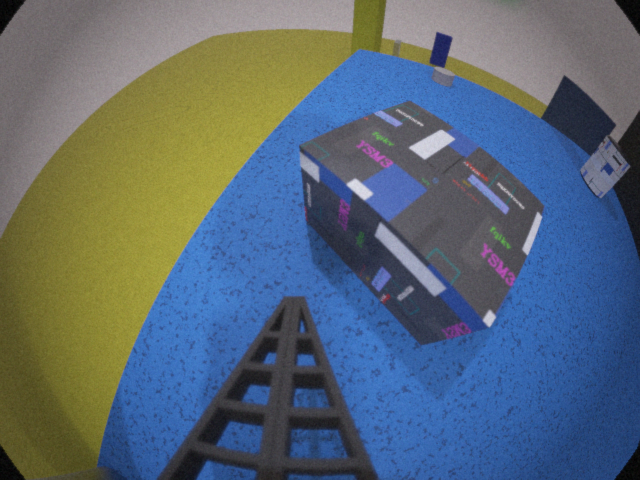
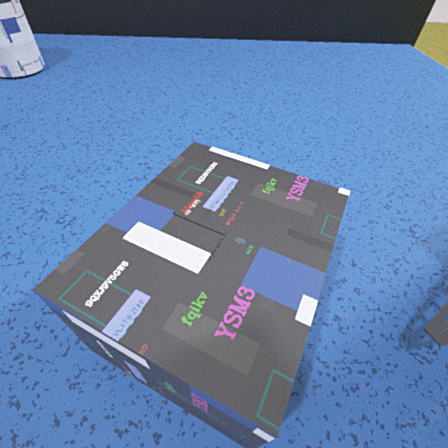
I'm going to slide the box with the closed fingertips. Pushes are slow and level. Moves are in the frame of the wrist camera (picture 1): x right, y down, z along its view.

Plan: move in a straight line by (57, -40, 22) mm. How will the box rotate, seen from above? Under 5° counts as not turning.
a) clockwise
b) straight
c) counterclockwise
b

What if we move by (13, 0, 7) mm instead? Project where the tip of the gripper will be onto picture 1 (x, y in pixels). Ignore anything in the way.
(327, 299)

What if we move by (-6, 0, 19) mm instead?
(286, 292)
